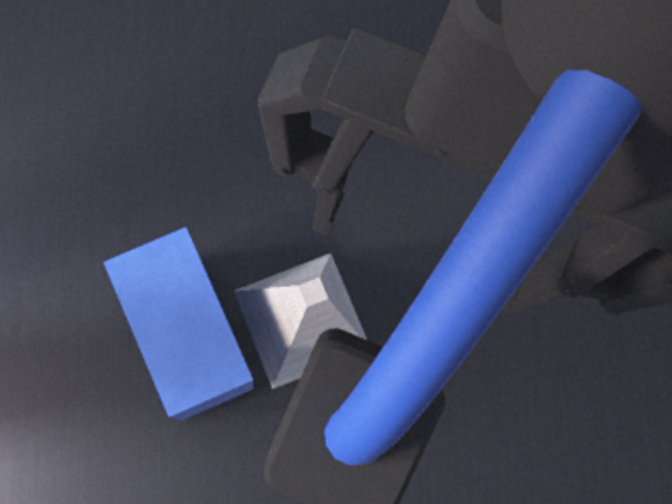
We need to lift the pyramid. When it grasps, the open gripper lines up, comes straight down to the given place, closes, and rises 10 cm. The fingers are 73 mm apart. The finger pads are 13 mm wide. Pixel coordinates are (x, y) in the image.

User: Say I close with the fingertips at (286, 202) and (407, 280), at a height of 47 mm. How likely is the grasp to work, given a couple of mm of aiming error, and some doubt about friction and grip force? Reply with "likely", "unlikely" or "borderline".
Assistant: unlikely
